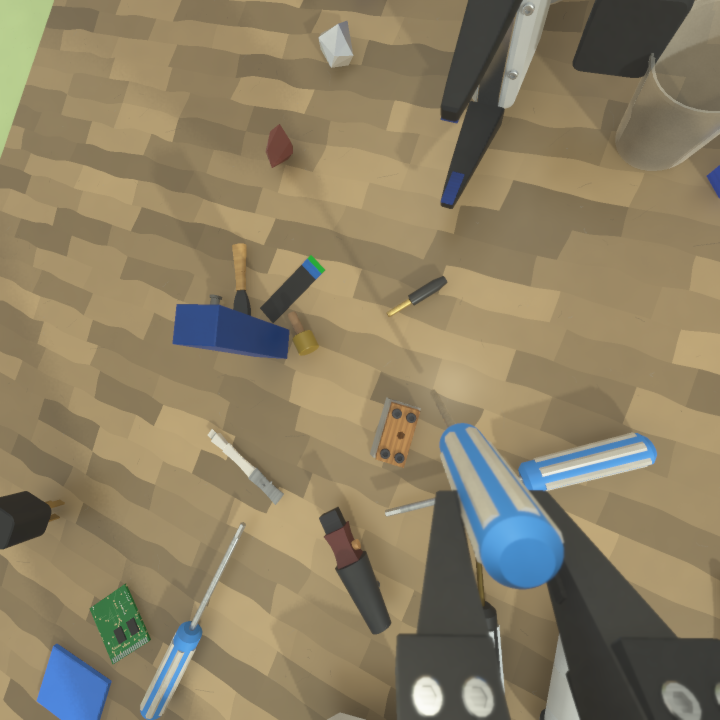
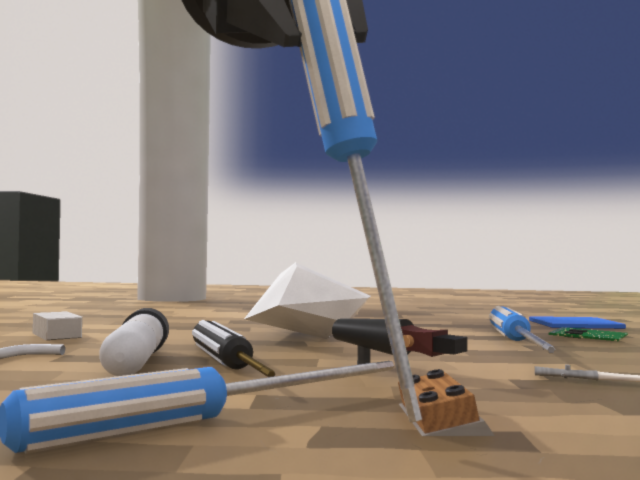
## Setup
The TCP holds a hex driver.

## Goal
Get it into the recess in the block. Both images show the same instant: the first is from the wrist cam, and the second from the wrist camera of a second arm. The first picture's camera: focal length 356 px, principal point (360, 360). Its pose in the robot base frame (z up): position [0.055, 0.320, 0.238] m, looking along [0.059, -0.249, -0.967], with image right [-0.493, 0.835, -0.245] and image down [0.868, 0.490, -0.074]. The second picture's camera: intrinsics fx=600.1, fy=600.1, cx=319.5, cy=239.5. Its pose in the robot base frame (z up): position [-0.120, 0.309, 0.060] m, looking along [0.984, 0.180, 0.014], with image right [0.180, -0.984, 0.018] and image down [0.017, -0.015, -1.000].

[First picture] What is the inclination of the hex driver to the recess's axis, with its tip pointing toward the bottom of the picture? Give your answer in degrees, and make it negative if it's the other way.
-9
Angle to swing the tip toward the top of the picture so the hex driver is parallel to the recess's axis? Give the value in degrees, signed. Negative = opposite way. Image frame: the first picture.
-9
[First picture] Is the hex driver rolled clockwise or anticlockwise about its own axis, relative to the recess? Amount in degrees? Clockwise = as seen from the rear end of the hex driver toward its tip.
Hard to tell from this view: somewhere between 17 degrees clockwise and 18 degrees anticlockwise. A closer look or another angle would help.
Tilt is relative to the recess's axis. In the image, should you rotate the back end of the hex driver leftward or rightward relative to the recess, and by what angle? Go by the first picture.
Rightward, 3°
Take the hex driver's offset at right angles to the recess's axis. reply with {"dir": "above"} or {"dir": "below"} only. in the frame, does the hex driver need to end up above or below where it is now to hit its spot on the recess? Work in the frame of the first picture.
{"dir": "below"}
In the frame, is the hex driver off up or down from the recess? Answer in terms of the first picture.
up
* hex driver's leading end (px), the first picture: (433, 392)
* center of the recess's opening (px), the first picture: (400, 435)
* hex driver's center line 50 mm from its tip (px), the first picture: (446, 415)
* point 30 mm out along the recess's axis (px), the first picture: (405, 446)
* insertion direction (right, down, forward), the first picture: [0.02, 0.01, 1.00]
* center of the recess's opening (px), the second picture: (428, 388)
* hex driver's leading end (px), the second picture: (415, 420)
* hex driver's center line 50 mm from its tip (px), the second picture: (377, 259)
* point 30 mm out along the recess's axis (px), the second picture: (410, 306)
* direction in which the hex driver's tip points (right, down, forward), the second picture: [0.21, 0.96, -0.16]
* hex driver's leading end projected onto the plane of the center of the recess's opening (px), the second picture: (415, 422)
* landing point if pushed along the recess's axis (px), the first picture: (433, 392)
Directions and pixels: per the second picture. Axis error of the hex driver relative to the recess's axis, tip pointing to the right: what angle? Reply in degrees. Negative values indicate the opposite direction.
1
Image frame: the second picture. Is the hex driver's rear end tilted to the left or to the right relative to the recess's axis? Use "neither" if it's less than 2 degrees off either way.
neither
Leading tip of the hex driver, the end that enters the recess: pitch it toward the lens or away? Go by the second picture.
Away
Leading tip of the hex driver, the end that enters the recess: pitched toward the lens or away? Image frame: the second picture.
Toward the lens
